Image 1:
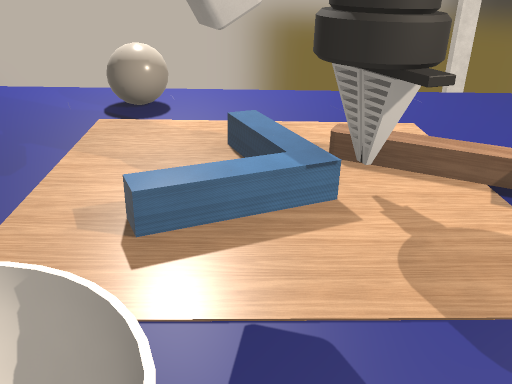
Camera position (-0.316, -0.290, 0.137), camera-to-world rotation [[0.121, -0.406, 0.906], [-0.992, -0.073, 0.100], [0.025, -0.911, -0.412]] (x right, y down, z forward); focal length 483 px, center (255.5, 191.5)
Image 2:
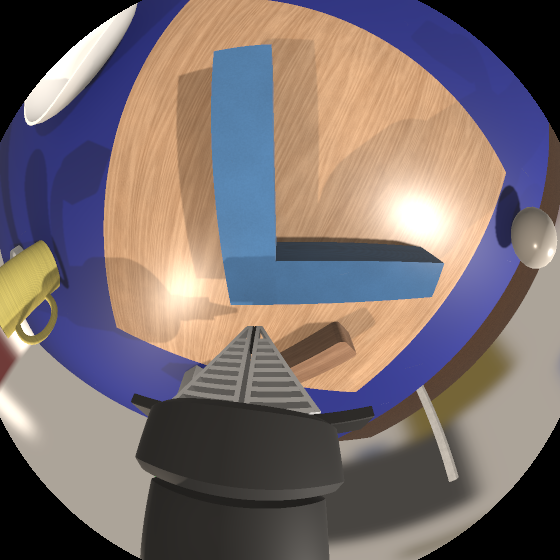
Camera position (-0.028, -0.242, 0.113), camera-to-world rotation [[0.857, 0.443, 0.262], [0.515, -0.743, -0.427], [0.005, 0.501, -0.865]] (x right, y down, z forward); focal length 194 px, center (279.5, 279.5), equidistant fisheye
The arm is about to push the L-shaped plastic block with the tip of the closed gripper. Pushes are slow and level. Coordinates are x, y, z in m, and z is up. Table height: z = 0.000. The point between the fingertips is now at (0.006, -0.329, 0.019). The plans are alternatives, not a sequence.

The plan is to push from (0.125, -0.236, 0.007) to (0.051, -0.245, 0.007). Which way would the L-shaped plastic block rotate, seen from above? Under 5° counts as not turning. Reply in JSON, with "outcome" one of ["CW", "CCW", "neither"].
{"outcome": "neither"}

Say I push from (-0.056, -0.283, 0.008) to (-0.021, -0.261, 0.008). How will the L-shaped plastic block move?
It slides along with almost no turn.

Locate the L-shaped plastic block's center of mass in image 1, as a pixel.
(252, 166)
